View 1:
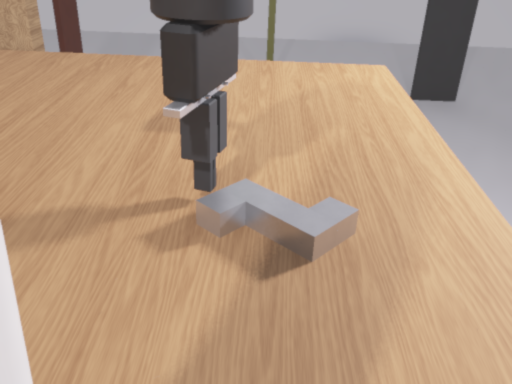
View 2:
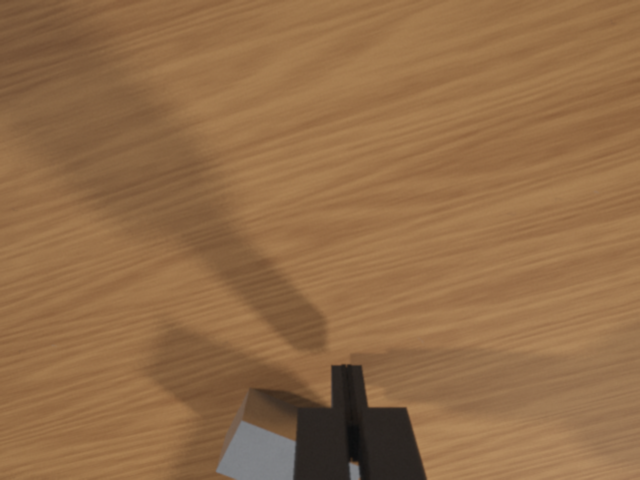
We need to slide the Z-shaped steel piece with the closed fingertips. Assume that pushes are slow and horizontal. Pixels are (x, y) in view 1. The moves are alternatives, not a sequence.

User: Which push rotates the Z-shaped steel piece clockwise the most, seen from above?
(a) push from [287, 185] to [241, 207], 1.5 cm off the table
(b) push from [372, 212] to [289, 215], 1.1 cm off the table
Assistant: (b)

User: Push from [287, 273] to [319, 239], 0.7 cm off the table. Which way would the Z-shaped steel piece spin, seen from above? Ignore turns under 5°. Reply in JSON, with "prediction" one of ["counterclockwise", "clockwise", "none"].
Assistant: {"prediction": "counterclockwise"}

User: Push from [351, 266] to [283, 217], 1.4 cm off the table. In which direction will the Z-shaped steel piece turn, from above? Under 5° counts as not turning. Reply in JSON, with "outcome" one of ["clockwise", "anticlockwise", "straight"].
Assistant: {"outcome": "straight"}

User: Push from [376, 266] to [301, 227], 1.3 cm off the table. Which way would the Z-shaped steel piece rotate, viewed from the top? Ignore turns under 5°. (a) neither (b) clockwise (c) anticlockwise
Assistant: a
